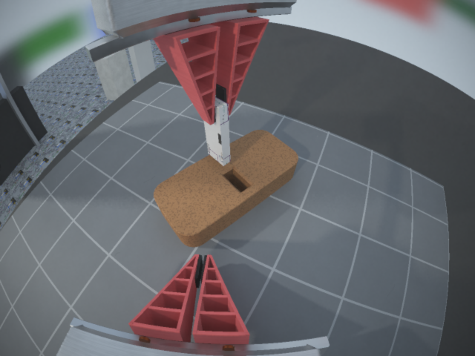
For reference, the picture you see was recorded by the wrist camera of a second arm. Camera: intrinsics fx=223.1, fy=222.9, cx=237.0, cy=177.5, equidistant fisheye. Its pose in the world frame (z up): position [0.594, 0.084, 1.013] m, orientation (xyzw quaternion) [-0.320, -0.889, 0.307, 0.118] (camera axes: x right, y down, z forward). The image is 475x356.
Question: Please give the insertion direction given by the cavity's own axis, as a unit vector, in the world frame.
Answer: [0.00, 0.00, -1.00]

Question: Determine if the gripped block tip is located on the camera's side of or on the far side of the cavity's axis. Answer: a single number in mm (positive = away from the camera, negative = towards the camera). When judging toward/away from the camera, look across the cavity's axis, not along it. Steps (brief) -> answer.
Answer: Leading end at (219, 157), cavity at (236, 178)
Gap along the axis ≈ 5.2 mm
Pushed straight in, it lands at (219, 162)
Its miss has a component of 17.4 px away from the camera
Scale that way ≈ 1.0 px/mm
Offset = 17.4 / 1.0 = 17.4 mm
So: 17.4

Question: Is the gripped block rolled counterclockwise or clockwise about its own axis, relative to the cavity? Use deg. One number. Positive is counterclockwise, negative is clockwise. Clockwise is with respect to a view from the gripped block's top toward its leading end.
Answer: 3

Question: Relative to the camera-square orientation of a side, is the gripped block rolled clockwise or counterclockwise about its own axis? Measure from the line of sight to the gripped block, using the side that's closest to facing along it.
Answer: Counterclockwise

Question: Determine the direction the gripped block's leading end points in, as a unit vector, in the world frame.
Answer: [-0.01, 0.01, -1.00]

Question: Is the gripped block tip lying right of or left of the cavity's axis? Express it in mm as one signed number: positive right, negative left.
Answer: -12.6

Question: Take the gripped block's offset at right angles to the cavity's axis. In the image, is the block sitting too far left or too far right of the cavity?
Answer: Left

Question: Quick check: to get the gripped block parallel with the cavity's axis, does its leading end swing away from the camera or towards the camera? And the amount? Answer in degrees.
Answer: 0 degrees

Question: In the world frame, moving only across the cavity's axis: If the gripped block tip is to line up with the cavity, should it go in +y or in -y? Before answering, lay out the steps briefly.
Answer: Move right ≈ 12.6 mm, along [-0.80, 0.60, 0.00]
Move away from the camera ≈ -17.3 mm, along [-0.60, -0.80, 0.00]
y: 12.6 × 0.6 + -17.3 × -0.8 = 21.4 mm
So: +y

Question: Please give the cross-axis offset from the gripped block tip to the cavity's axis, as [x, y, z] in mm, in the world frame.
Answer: [0.3, 21.4, 0.0]
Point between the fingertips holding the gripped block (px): (216, 117)
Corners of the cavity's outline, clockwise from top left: (222, 173), (233, 167), (251, 184), (240, 191)
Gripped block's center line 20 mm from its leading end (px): (217, 137)
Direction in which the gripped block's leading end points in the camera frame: [0.01, 0.62, 0.78]
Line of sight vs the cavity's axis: 38 degrees
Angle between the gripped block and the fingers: 1 degree
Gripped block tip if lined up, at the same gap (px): (236, 174)
